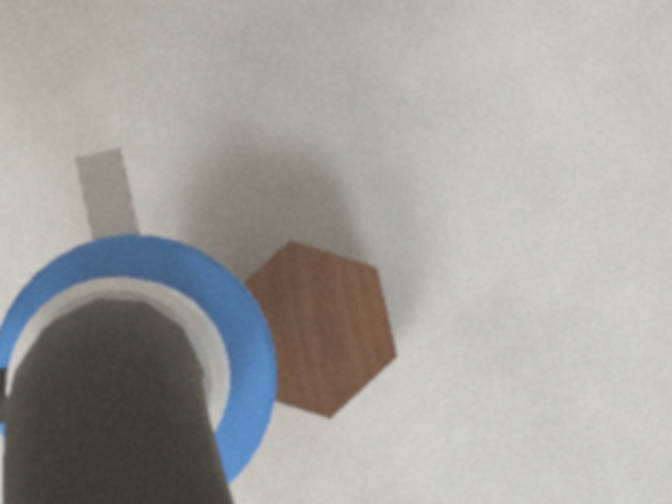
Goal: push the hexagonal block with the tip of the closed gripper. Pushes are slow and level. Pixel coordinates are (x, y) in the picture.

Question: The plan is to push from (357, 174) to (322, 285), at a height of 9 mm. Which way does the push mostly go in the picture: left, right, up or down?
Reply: down

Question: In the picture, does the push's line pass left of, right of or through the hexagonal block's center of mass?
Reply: Through it

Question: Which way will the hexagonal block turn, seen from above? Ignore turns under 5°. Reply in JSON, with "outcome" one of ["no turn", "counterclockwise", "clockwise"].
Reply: {"outcome": "no turn"}
